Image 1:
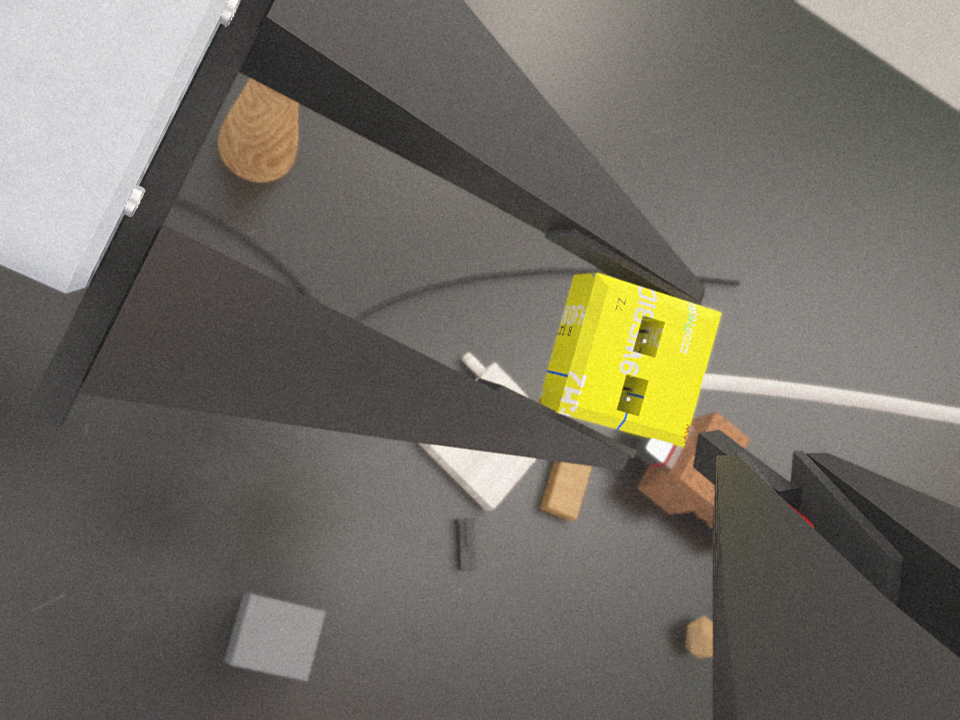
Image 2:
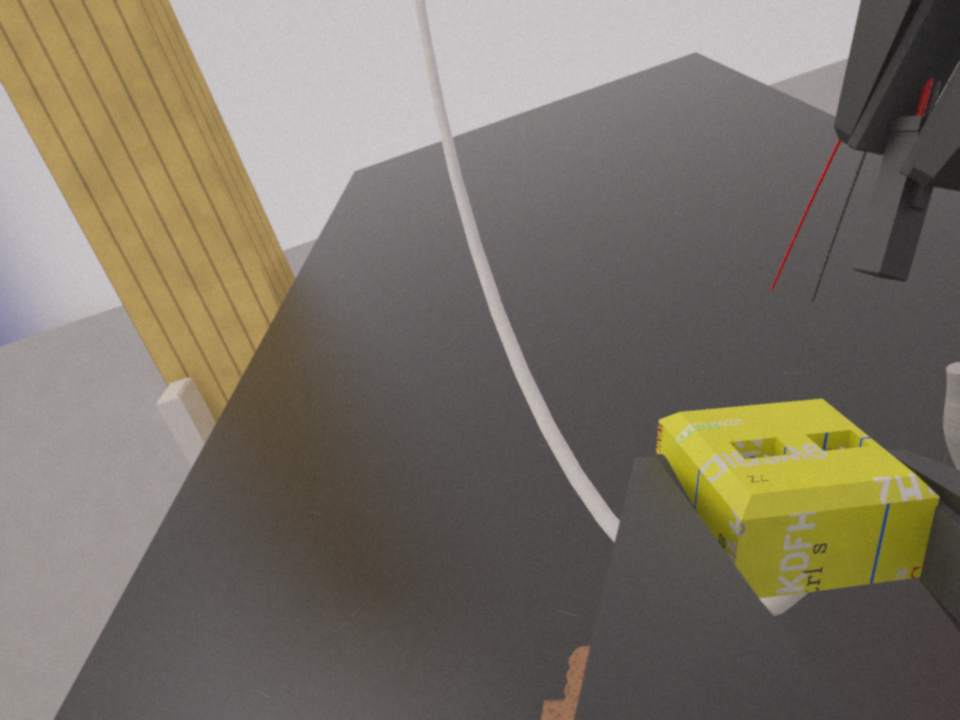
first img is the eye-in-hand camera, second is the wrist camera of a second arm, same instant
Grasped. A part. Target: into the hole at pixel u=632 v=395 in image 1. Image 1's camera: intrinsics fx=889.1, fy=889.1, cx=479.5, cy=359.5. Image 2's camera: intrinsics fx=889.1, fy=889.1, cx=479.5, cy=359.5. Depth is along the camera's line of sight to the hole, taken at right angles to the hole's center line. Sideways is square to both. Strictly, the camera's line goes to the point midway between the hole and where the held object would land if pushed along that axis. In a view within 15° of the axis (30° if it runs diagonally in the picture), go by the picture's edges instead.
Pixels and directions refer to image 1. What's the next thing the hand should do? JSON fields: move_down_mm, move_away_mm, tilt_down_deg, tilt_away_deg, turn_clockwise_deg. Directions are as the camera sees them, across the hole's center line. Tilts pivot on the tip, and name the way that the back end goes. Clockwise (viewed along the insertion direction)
{"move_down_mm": -5.9, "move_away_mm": -5.6, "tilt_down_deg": -16, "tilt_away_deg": -14, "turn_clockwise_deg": 19}
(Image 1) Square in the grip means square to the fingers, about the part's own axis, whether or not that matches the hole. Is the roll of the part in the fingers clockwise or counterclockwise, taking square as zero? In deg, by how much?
Clockwise, 5°
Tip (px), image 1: [705, 447]
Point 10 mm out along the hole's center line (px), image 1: [653, 400]
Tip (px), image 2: [879, 276]
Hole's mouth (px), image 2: [837, 440]
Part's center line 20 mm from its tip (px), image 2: [917, 140]
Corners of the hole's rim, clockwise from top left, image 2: [805, 434], [851, 429], [871, 446], [823, 451]
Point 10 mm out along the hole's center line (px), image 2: [848, 380]
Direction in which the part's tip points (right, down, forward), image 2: [-0.22, 0.97, 0.12]
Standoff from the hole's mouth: 23.7 mm
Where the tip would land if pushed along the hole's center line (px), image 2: [851, 419]
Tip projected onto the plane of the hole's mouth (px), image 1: [649, 429]
